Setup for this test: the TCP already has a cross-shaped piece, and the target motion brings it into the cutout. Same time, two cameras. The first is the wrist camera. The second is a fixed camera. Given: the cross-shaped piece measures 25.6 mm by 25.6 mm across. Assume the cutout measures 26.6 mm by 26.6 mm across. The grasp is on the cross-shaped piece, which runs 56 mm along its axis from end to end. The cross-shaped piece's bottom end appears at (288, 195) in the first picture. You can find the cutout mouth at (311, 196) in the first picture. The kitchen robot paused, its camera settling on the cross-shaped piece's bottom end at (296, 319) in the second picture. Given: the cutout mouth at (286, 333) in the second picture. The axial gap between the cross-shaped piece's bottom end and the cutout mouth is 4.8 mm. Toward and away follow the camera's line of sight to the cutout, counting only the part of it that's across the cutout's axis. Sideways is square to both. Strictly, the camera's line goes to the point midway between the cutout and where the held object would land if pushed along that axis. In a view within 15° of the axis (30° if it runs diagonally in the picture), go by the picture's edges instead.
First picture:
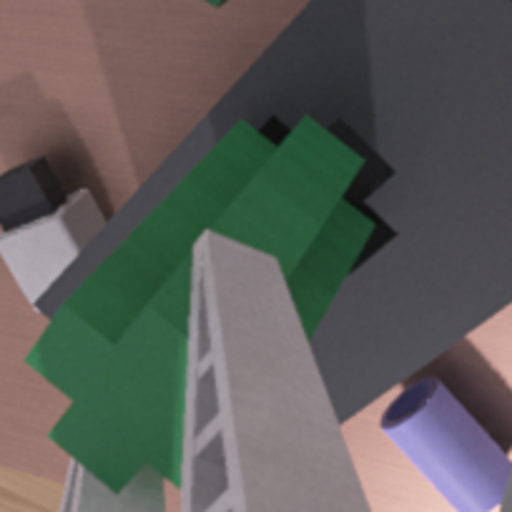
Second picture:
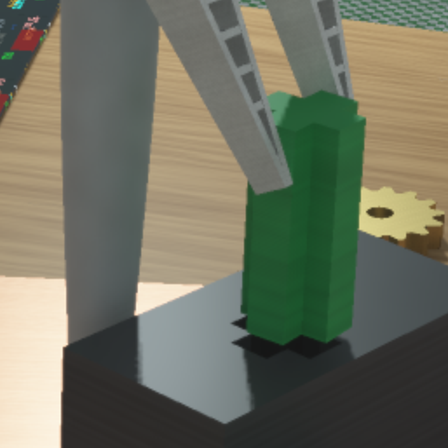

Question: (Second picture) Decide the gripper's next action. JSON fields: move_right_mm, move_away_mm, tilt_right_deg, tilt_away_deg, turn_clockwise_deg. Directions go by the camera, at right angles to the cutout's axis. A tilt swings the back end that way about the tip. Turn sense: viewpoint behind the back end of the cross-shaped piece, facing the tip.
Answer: {"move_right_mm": -2.3, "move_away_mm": 2.1, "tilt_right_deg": 0, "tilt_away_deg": 0, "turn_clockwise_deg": 7}
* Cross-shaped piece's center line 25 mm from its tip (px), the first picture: (230, 273)
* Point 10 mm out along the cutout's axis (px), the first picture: (291, 224)
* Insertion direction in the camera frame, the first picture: [0.41, -0.41, 0.81]
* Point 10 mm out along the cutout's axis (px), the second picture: (288, 296)
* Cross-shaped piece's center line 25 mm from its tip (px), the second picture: (301, 227)
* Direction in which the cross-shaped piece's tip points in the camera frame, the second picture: [-0.11, 0.94, 0.31]
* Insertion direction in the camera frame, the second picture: [-0.11, 0.94, 0.31]
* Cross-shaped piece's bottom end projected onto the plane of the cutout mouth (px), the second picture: (295, 337)
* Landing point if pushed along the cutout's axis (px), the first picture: (297, 183)
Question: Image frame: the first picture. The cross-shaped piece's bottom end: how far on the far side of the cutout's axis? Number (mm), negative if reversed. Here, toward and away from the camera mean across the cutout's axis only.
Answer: -0.6
